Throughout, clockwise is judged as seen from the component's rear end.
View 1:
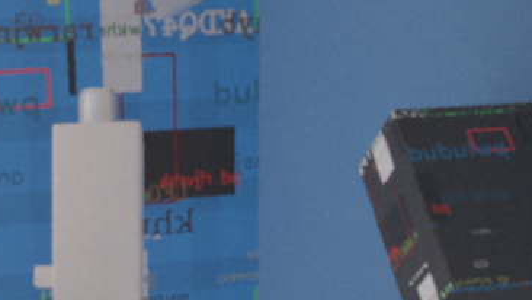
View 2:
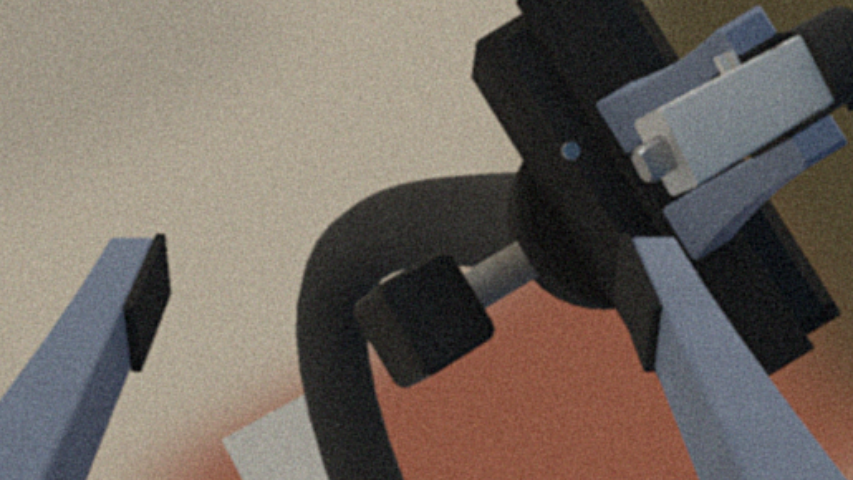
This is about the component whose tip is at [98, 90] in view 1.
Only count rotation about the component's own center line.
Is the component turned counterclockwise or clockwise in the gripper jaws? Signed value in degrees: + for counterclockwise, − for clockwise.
7
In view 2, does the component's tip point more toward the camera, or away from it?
Toward
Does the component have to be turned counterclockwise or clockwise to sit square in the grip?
Clockwise
